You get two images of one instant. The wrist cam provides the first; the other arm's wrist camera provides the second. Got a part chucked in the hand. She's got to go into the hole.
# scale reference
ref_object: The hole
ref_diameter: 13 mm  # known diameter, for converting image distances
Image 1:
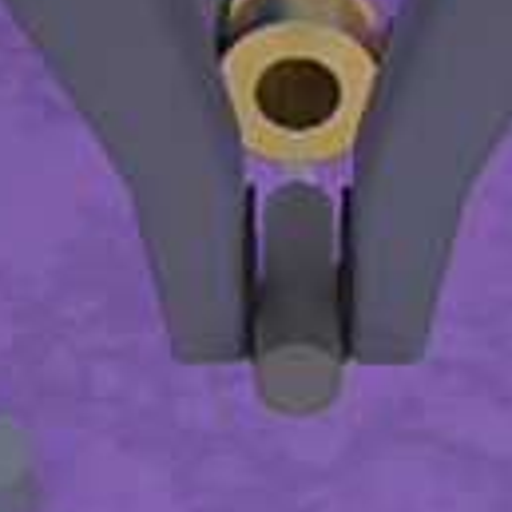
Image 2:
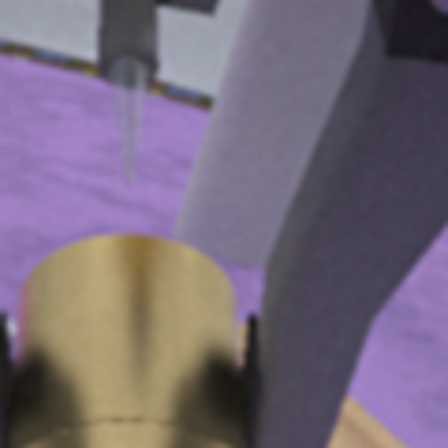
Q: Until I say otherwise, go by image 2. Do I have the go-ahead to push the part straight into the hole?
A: Yes. It's lined up and straight, so slide it straight in.
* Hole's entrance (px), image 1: (297, 93)
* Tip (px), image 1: (298, 134)
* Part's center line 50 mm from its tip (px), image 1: (298, 279)
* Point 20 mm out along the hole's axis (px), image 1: (297, 133)
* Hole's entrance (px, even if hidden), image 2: (127, 306)
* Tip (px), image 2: (128, 182)
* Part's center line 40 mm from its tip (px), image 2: (128, 32)
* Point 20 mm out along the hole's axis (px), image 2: (127, 205)
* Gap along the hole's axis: 23.6 mm
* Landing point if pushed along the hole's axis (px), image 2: (129, 299)
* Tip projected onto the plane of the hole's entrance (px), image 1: (298, 87)
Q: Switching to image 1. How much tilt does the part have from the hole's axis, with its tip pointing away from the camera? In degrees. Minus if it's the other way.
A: 0
